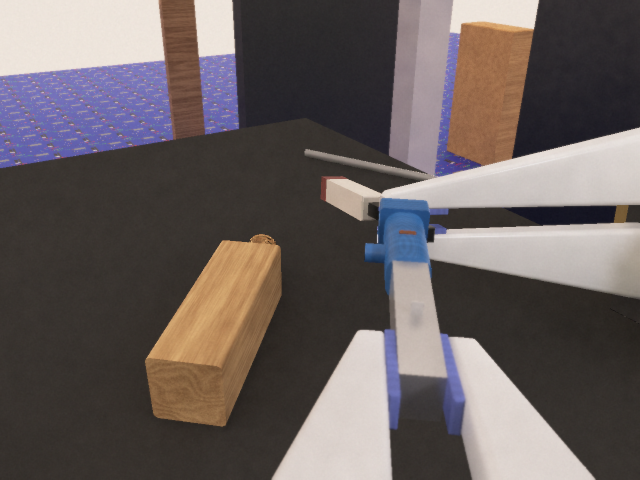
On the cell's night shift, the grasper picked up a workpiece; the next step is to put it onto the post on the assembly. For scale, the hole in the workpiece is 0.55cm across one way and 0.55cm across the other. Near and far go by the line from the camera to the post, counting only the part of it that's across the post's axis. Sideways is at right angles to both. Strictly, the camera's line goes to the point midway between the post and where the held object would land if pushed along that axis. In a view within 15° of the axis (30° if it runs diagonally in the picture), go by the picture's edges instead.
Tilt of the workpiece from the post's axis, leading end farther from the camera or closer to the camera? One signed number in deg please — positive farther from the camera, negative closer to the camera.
19

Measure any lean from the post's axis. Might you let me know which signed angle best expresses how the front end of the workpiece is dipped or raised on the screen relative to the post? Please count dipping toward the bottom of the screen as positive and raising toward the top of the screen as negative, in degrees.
-20°

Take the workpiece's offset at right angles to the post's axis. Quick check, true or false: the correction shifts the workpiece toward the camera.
False

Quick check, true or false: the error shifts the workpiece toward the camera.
True

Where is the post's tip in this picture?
(428,235)

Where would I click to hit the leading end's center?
(402,220)

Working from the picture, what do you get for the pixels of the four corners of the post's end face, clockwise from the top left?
(422,228), (436,227), (434,242), (421,243)

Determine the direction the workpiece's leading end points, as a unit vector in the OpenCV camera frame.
[0.09, -0.42, 0.90]

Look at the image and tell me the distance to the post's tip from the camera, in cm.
19.6 cm

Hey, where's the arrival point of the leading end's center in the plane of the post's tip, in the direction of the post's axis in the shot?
(394,216)

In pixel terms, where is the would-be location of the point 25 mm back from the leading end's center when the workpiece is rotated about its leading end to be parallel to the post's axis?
(445,241)
